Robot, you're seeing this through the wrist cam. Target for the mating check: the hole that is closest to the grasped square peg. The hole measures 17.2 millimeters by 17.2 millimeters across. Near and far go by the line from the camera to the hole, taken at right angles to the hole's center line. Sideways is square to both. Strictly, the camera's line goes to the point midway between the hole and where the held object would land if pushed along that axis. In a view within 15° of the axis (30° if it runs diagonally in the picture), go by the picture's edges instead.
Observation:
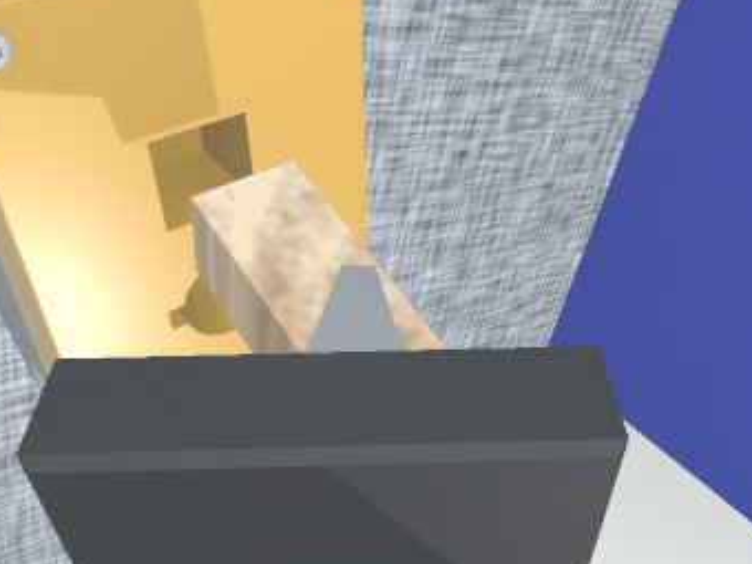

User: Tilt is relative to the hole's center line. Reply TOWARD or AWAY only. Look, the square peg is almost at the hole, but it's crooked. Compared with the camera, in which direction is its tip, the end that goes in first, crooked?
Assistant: TOWARD

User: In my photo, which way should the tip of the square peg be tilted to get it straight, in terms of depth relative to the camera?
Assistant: Away from the camera

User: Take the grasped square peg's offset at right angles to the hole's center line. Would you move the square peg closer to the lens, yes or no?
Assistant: No

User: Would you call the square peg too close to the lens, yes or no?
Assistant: Yes

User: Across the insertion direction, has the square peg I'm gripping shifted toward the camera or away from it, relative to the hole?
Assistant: It has shifted toward the camera.

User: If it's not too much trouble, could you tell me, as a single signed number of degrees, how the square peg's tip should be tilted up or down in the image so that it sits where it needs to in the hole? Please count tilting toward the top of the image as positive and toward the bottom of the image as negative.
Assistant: -8.1°
